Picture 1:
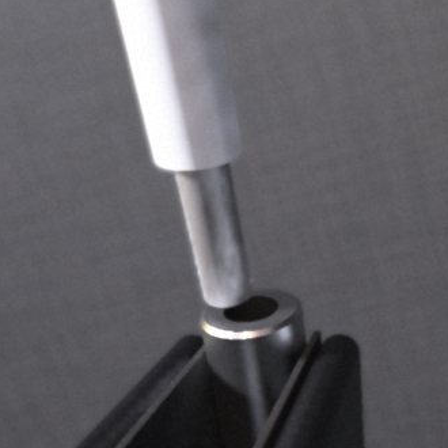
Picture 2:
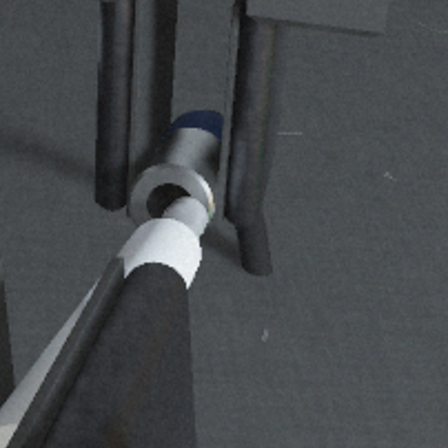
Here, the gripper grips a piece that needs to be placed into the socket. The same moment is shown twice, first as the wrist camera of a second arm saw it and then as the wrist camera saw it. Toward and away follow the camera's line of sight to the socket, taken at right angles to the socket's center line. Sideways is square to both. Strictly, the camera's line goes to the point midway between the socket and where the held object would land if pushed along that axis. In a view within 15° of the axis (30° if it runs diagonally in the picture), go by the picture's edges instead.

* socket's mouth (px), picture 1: (251, 308)
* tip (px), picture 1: (229, 294)
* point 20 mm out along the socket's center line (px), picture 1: (215, 93)
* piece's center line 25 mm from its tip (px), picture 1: (170, 17)
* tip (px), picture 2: (186, 216)
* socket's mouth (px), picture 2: (170, 205)
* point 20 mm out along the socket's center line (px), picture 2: (133, 276)
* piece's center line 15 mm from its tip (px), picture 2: (162, 255)
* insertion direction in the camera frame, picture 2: [-0.01, -0.29, 0.96]
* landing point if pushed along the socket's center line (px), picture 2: (188, 213)
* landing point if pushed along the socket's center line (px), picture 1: (231, 305)
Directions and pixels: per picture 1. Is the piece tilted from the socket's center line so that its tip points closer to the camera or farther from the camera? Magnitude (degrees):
farther, 5°
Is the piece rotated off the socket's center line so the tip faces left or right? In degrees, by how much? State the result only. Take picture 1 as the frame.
right, 1°
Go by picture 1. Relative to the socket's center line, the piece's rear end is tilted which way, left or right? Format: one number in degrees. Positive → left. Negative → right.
1
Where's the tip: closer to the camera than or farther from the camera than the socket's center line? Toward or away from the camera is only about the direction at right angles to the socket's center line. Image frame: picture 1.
farther
